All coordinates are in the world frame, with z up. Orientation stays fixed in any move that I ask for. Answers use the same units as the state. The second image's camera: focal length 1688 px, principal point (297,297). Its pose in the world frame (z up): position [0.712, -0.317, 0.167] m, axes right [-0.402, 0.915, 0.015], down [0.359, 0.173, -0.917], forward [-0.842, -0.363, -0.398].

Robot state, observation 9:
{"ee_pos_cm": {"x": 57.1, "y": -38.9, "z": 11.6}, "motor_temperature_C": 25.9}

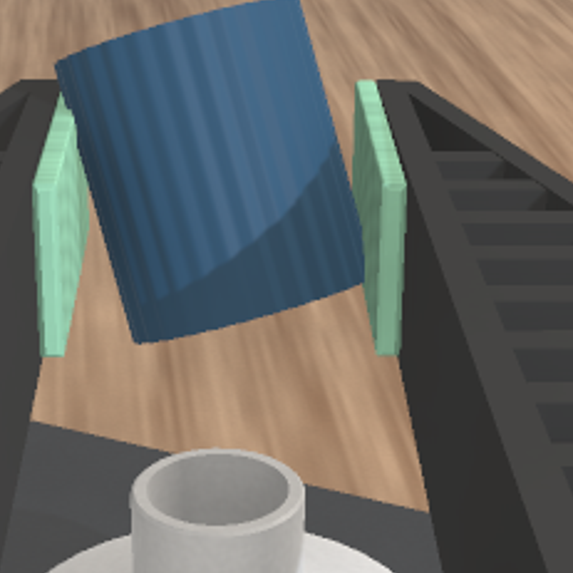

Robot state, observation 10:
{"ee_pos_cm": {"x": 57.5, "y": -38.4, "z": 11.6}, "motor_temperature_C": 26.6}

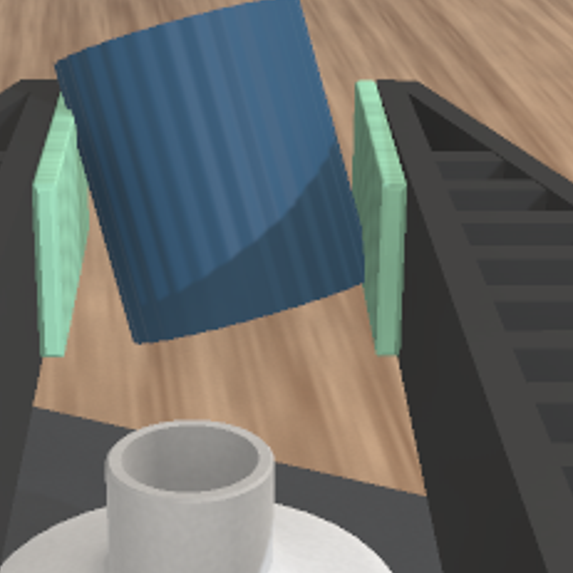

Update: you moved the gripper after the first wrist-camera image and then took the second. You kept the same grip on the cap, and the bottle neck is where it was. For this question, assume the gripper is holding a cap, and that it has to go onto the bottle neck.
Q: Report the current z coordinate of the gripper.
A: 11.6 cm
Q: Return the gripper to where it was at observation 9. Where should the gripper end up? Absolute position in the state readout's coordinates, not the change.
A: {"x": 57.1, "y": -38.9, "z": 11.6}
